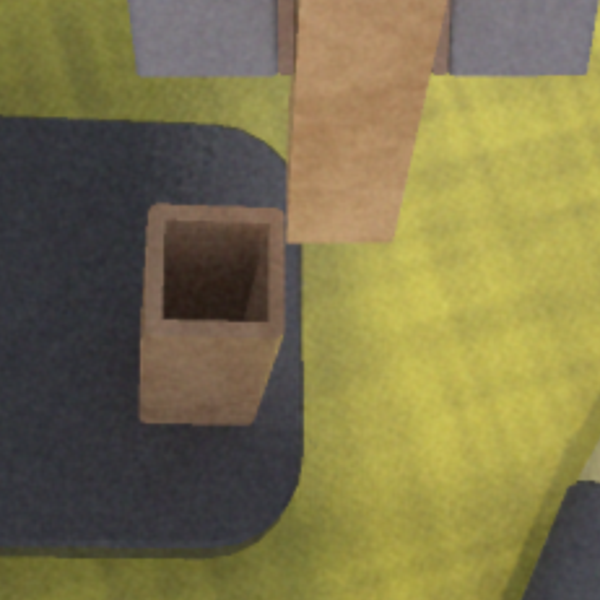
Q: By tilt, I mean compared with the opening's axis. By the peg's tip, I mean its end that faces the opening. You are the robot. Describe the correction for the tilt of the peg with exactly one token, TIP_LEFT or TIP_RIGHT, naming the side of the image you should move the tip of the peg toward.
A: TIP_LEFT

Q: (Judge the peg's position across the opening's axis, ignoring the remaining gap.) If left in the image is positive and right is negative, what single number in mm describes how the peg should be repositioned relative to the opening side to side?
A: +9.0 mm

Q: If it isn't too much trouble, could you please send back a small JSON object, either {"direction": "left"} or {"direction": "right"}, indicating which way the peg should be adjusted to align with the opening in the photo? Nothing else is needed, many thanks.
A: {"direction": "left"}

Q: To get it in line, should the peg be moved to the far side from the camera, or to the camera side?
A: To the camera side, 4.9 mm.

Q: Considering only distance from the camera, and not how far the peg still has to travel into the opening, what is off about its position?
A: It is too far from the camera
